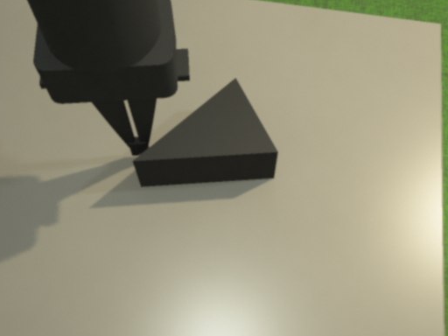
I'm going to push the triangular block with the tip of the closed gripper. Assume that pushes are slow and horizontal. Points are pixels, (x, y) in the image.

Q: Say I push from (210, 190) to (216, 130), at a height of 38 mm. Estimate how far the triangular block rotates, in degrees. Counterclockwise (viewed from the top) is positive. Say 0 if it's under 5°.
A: 0
